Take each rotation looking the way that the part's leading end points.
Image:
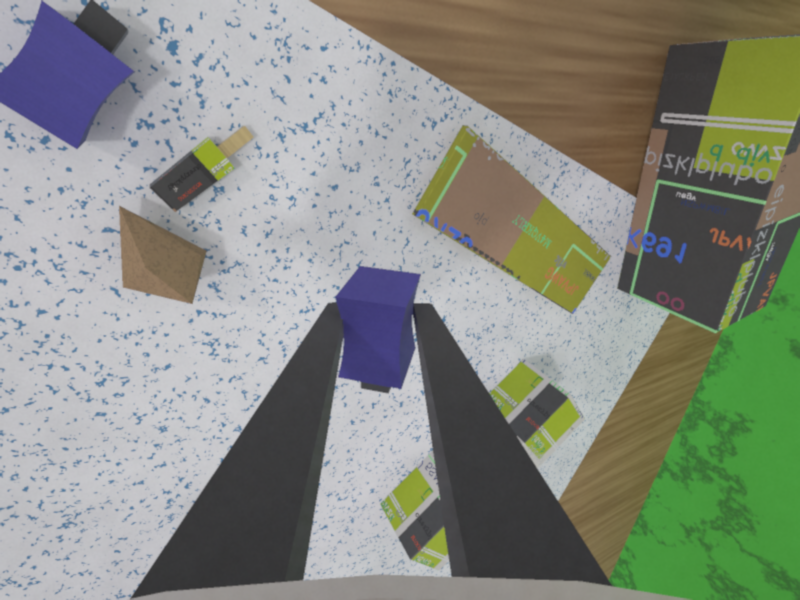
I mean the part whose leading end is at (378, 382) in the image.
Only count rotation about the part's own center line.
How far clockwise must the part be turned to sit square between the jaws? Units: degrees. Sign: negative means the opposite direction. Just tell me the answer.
-15
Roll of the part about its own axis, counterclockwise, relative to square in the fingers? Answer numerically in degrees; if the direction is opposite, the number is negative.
-15
